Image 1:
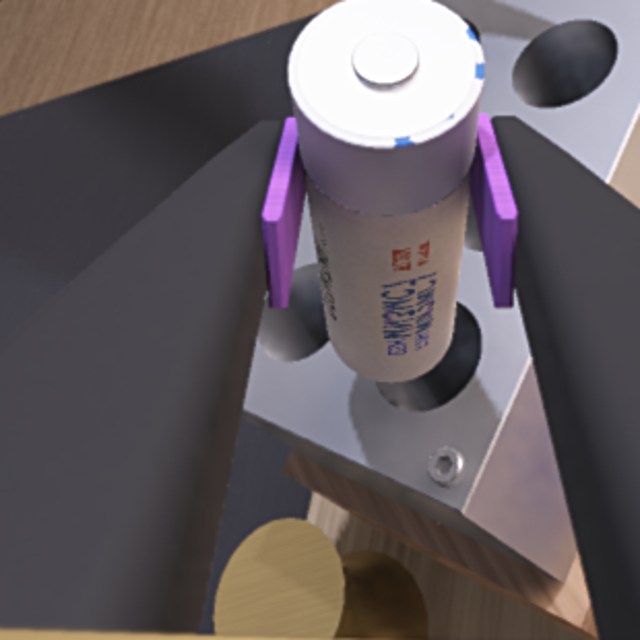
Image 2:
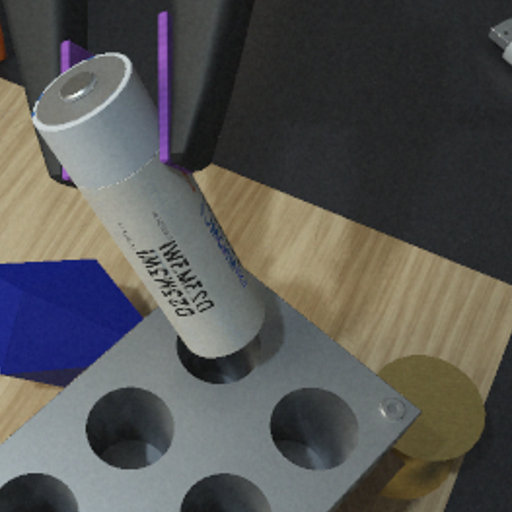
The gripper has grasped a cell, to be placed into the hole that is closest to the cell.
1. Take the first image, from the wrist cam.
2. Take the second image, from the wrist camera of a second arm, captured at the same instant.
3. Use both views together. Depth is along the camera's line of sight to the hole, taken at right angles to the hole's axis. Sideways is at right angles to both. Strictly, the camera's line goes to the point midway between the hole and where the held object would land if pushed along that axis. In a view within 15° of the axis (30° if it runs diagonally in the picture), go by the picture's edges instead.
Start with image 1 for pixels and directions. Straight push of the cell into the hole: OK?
Not yet. Swing the cell's tail end 17° toward the bottom of the picture and 25° to the far side, pivoting on its leading end. Then guide it straight in.
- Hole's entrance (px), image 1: (426, 353)
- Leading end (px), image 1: (389, 323)
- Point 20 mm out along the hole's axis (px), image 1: (367, 302)
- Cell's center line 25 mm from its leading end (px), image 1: (388, 255)
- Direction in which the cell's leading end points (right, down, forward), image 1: [0.09, 0.53, 0.84]
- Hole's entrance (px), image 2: (218, 345)
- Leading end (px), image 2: (224, 323)
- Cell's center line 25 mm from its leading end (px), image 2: (181, 254)
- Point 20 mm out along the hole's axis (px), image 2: (226, 307)
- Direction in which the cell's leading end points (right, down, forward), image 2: [0.45, 0.57, 0.68]
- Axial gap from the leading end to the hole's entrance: 12 mm
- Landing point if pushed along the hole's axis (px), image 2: (219, 346)
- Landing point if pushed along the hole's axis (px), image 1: (424, 353)
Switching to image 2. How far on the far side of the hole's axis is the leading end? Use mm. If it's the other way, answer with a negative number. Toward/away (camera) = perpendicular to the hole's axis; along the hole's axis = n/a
0
